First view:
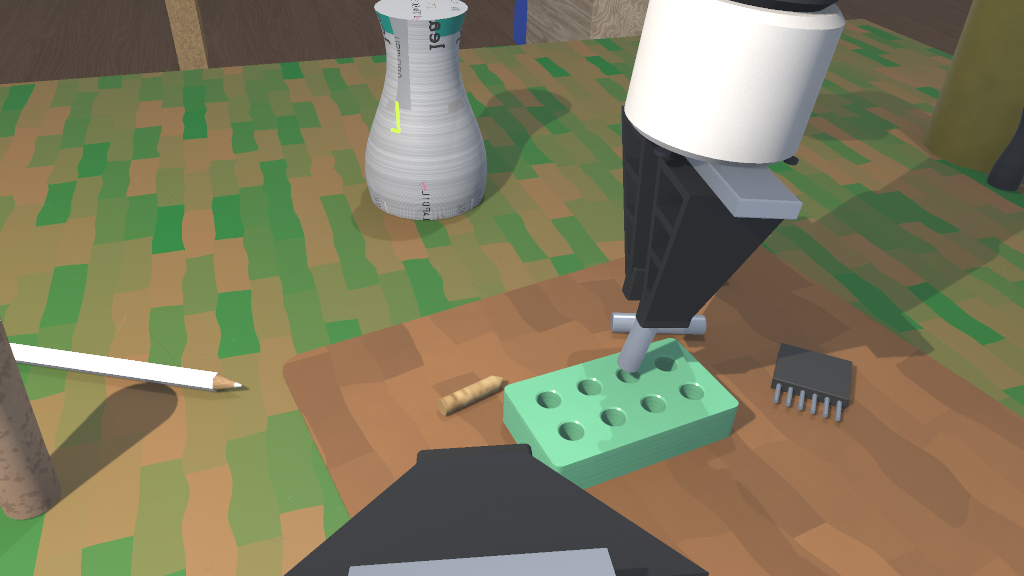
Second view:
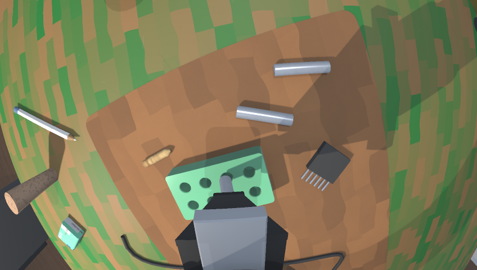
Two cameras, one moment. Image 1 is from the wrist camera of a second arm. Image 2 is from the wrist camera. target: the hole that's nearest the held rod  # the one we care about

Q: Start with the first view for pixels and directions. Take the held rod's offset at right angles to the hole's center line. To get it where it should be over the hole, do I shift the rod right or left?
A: right

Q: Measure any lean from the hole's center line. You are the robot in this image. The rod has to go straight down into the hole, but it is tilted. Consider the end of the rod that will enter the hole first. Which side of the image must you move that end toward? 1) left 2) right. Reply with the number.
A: 2

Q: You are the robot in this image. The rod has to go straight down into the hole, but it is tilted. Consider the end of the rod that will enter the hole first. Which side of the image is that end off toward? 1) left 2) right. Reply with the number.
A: 1

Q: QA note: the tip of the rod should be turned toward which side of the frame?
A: Right
